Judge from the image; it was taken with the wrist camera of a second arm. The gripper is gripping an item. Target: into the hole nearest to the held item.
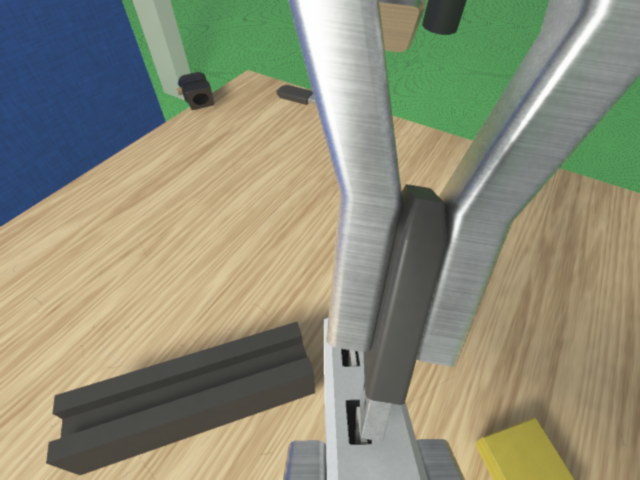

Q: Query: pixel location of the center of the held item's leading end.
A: (370,417)
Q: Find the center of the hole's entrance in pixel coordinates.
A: (357,420)
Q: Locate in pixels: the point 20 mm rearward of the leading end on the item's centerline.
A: (389,337)
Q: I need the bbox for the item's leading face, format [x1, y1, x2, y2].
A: [359, 395, 383, 442]
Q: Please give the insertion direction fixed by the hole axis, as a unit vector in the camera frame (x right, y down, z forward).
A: [-0.01, 0.94, 0.33]
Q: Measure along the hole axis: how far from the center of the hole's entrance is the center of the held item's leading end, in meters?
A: 0.0029 m
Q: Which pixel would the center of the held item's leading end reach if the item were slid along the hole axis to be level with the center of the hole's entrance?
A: (369,427)
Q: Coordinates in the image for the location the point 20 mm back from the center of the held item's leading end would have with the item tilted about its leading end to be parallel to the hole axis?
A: (375,337)
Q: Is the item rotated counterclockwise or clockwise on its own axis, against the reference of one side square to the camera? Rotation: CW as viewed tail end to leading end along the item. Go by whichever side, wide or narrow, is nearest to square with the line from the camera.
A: counterclockwise
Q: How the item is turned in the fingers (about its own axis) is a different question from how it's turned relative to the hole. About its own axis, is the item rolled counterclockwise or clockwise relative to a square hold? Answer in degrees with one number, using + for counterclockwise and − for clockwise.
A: 0
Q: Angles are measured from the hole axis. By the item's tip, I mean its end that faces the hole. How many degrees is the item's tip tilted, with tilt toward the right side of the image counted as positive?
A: -8°
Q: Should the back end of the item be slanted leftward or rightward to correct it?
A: It should be slanted leftward.
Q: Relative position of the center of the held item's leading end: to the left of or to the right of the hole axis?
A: right
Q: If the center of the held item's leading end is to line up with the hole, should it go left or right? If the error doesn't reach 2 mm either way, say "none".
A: left
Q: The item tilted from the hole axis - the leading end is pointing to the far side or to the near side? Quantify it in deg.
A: 2 degrees to the near side
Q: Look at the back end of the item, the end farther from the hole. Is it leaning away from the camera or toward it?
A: Away
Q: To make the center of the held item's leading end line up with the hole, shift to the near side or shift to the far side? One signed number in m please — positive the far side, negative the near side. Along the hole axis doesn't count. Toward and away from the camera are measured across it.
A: 0.0016
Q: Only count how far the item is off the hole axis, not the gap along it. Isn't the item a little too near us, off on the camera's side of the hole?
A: Yes
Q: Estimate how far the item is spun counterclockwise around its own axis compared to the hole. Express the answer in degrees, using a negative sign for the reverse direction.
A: -5
